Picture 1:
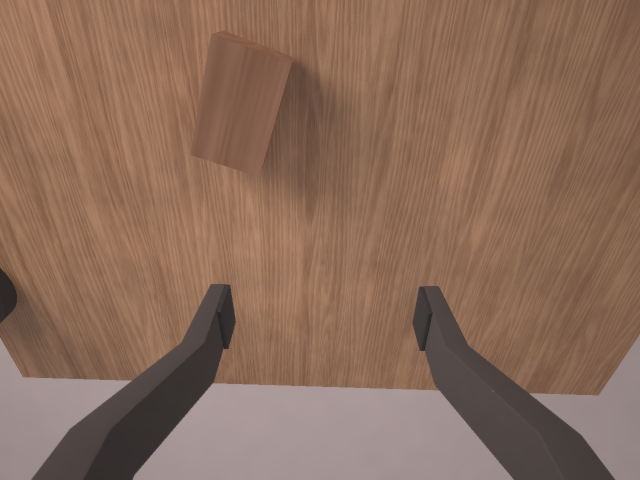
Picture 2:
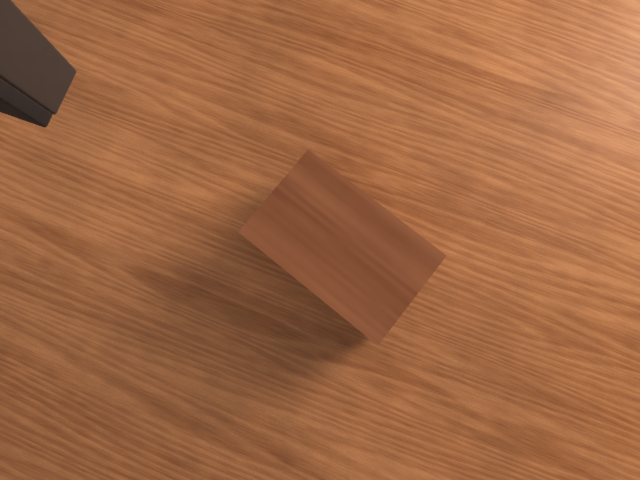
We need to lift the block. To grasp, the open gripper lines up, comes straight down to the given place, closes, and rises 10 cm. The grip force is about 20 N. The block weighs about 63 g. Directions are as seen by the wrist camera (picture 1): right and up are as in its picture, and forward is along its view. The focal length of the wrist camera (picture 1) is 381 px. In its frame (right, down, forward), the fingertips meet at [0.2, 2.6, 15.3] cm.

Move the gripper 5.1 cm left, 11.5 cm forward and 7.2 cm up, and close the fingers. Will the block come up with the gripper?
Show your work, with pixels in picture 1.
Open fingertips: [198, 173] and [302, 174]
Their height above the table: 2.0 cm
Way in: clear.
The fingers overlap it by 1.1 cm from their tips.
They meet a corner or a slope.
That's too steep for friction to hold.
Answer: No.

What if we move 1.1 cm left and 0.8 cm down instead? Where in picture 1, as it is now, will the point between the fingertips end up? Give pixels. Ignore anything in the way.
[297, 324]

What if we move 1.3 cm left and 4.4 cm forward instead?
[297, 290]

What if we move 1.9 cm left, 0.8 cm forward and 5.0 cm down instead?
[278, 419]

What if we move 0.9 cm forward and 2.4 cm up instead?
[324, 243]

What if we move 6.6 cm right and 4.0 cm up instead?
[488, 205]

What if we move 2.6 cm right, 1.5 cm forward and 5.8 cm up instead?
[382, 167]

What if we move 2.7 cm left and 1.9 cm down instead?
[256, 352]
